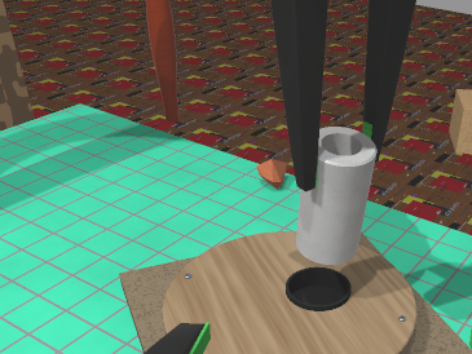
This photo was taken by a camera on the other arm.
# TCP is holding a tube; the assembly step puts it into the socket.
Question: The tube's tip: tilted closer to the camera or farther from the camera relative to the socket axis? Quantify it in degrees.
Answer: farther, 7°
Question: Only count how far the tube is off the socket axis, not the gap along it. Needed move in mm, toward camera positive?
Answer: -6.2 mm
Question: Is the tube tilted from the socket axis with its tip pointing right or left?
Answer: left
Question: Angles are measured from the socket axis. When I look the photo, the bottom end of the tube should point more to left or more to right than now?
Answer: right
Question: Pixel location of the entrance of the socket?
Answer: (318, 286)
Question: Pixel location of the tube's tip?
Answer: (327, 243)
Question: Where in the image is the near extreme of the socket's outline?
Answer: (317, 305)
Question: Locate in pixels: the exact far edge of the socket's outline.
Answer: (319, 268)
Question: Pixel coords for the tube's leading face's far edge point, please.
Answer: (328, 224)
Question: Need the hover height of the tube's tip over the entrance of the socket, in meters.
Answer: 0.0339 m
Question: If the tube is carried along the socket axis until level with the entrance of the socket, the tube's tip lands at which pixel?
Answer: (324, 293)
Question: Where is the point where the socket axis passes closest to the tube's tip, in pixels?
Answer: (320, 237)
